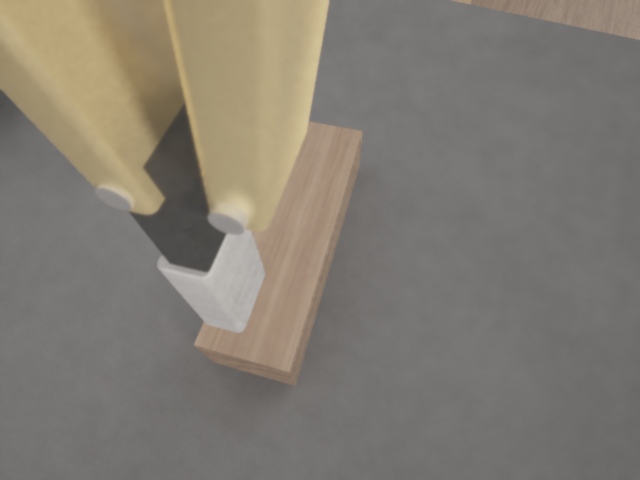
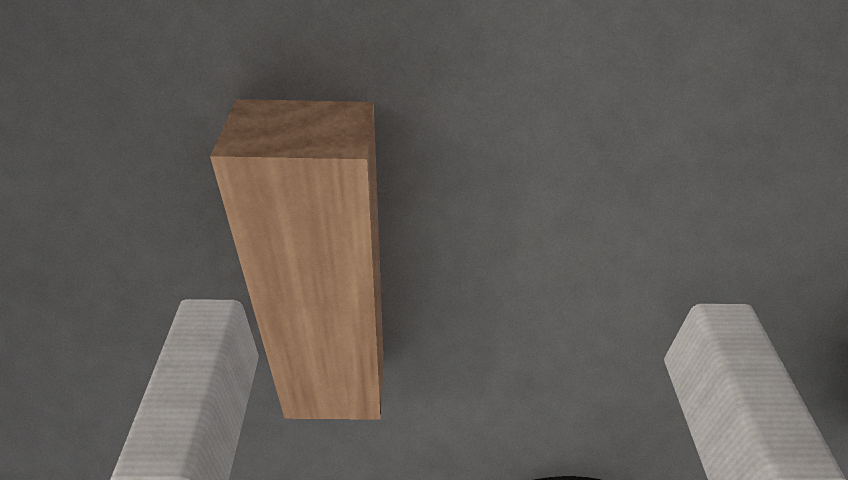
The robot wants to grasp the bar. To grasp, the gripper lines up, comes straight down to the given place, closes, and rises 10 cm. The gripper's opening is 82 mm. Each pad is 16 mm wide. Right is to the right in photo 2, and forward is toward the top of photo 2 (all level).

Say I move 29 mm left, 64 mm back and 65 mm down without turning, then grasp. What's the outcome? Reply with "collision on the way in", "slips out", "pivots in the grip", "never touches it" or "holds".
holds

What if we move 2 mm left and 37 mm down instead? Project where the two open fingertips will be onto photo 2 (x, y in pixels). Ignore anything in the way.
(276, 204) and (616, 208)
